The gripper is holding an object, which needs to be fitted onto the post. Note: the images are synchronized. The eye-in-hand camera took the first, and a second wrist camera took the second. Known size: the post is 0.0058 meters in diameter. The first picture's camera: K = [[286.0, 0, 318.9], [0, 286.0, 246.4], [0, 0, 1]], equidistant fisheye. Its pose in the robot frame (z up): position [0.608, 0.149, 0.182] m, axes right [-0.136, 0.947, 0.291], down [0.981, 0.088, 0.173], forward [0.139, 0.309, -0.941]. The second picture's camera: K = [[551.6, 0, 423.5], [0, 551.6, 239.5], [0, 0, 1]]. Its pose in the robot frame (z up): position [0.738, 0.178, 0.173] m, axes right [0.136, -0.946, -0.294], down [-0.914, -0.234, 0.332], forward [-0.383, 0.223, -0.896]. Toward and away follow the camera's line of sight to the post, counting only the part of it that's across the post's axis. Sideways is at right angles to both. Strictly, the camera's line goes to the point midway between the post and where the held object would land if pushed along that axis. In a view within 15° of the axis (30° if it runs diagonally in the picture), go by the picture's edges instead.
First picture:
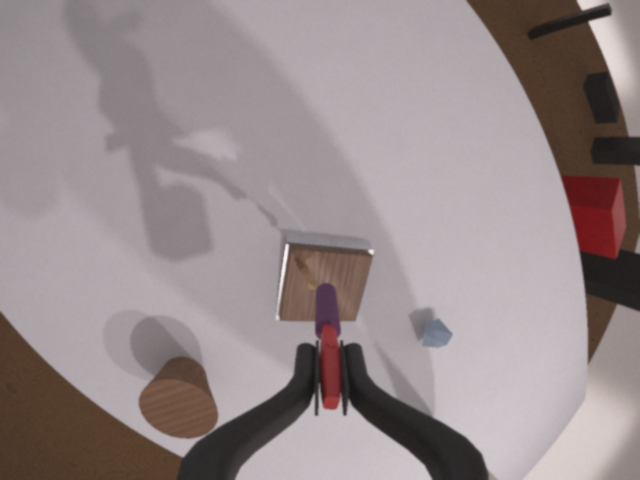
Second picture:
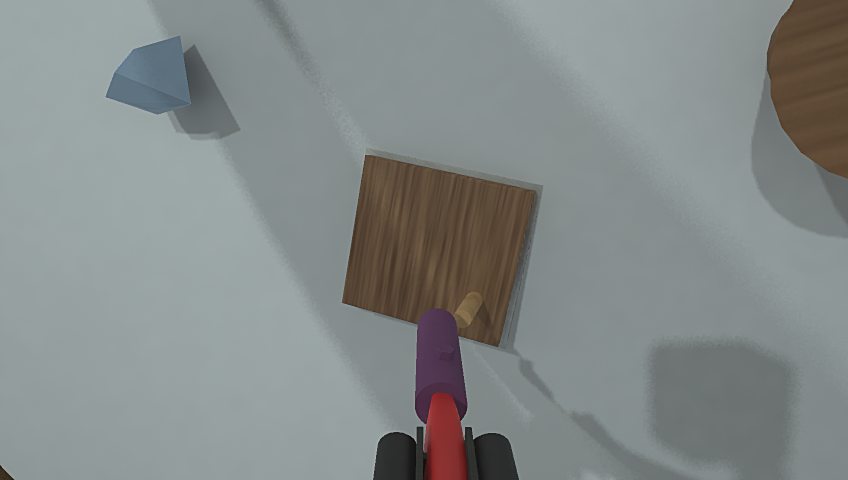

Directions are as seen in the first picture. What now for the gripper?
Swing the object's back end 12° to the right and 11° further from the camera, pivoting on its leading end. Move the object 4.8 mm to the left and 2.6 mm nearer to the camera. Then guide it straight on.
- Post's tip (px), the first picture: (312, 285)
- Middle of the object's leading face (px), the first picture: (326, 292)
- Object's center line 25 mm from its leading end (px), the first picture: (327, 313)
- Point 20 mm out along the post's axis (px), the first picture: (322, 302)
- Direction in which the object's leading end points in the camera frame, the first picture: [0.00, -0.27, 0.96]
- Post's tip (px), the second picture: (461, 318)
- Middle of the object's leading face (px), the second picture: (437, 326)
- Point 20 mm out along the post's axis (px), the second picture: (446, 342)
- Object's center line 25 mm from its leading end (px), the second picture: (439, 368)
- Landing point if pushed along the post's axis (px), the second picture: (444, 316)
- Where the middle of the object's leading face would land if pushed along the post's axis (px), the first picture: (321, 284)
